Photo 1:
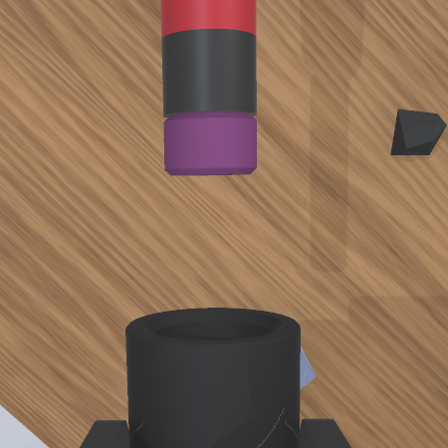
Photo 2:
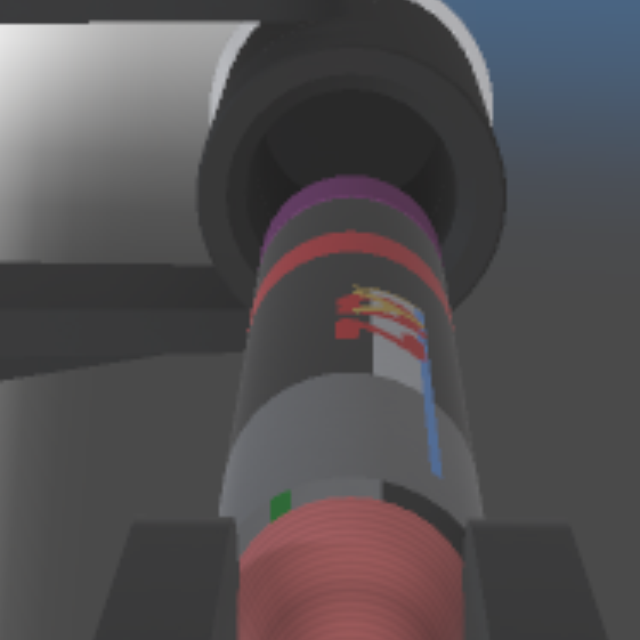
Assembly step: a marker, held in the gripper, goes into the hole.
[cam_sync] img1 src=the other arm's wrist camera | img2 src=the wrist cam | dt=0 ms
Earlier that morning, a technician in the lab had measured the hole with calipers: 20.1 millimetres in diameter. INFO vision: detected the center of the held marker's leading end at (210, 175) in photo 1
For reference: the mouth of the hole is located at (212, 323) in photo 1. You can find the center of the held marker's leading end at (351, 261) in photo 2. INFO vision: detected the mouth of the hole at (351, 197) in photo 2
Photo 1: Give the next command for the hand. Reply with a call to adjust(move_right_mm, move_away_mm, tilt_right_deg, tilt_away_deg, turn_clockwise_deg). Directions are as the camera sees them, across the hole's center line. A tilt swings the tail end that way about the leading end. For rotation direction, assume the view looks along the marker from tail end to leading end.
adjust(0.0, 0.0, 0, 0, 0)
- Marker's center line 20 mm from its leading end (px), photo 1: (209, 46)
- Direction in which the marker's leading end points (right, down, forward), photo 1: [0.02, 0.99, 0.16]
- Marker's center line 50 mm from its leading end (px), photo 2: (350, 458)
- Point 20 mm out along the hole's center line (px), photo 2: (351, 247)
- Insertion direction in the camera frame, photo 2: [0.03, -0.15, 0.99]
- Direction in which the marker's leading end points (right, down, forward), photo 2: [0.03, -0.15, 0.99]
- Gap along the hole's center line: 24.6 mm
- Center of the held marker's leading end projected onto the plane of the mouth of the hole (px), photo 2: (351, 197)
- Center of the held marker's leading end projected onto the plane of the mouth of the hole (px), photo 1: (212, 323)
